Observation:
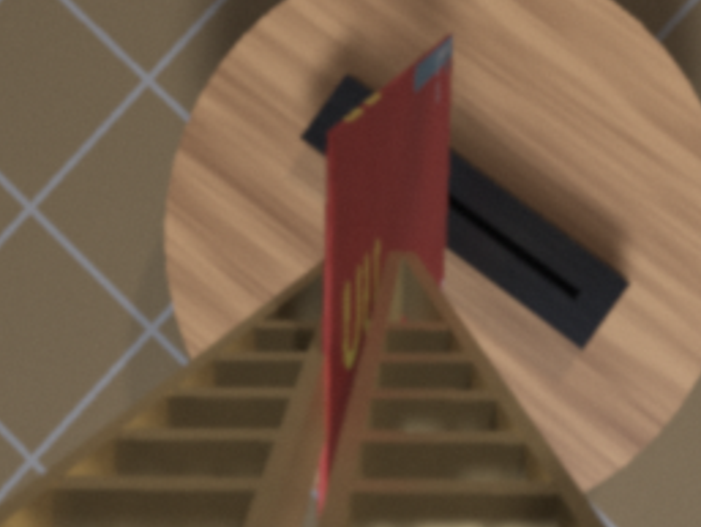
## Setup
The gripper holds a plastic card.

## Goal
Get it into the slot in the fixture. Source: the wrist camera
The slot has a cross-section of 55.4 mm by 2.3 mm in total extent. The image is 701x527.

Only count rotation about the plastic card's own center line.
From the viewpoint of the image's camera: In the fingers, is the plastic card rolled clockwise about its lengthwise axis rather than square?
yes
